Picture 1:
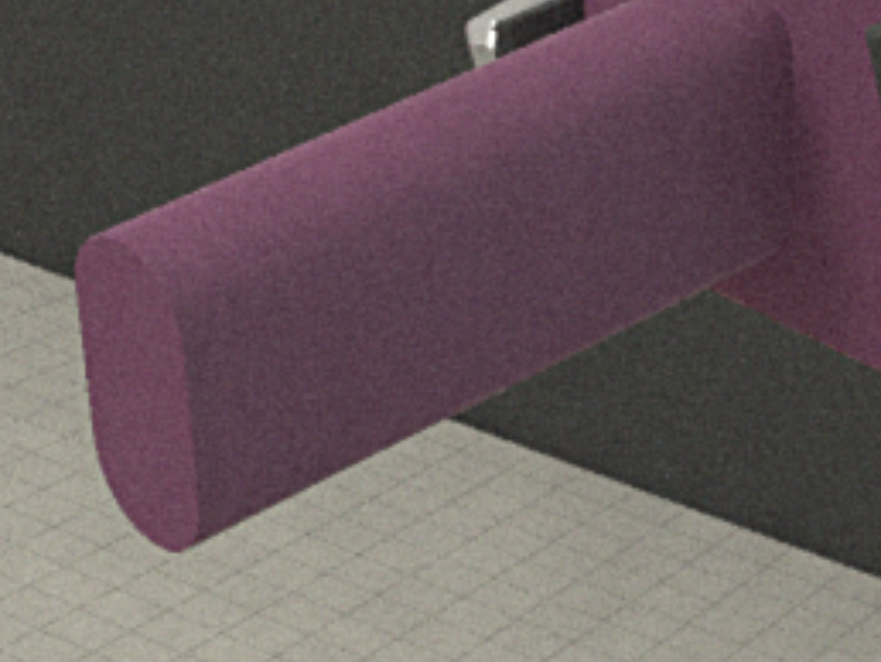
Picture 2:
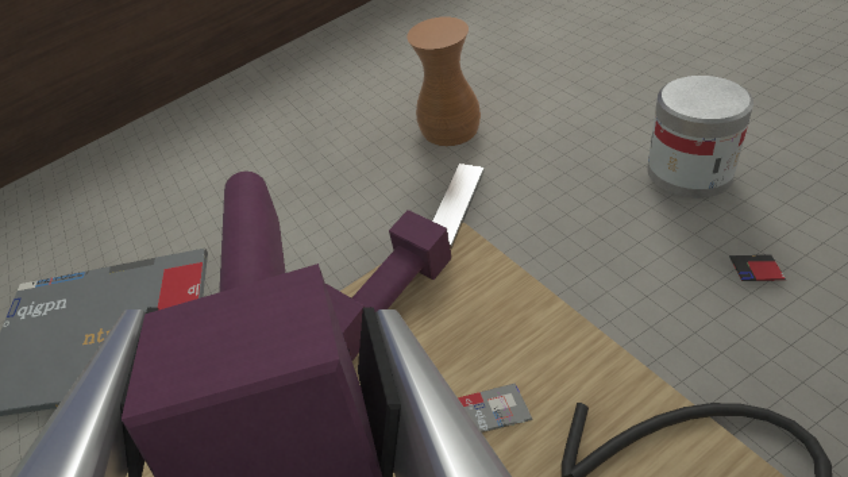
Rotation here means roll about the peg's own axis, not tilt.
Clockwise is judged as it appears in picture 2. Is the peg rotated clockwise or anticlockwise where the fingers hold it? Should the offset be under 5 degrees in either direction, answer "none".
anticlockwise
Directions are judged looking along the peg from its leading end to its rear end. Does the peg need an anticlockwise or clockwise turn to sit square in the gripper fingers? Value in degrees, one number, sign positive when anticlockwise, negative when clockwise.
18
